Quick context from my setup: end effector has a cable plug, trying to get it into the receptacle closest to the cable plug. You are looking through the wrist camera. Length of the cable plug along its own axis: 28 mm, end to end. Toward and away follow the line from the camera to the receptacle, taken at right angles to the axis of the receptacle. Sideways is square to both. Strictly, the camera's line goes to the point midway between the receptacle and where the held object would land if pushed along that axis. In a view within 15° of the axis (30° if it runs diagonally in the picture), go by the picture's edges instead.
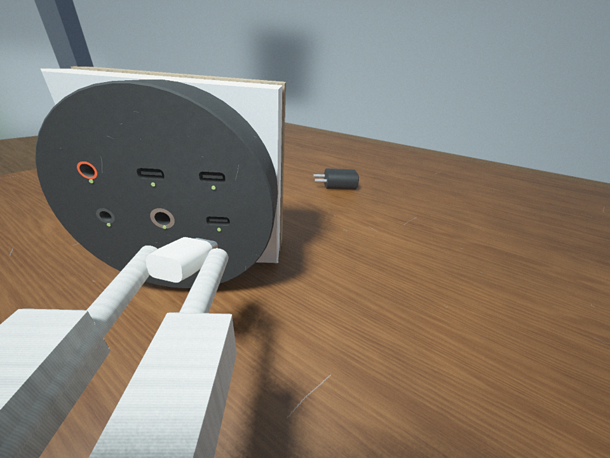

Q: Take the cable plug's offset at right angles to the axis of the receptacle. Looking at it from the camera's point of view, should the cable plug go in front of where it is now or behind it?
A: behind

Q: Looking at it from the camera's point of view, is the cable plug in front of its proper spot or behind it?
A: front

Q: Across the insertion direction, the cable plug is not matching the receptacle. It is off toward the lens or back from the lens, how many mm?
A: Toward the lens, 1.6 mm.

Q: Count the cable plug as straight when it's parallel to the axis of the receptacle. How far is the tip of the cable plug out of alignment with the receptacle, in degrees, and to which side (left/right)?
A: 21 degrees, right

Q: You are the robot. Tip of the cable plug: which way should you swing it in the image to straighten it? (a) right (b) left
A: b

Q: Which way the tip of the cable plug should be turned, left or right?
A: It should be turned to the left.

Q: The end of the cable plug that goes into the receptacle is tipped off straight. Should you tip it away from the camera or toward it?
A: toward

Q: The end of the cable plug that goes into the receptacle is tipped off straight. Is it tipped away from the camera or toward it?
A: away

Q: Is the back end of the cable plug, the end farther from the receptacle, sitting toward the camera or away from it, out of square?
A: Toward the camera
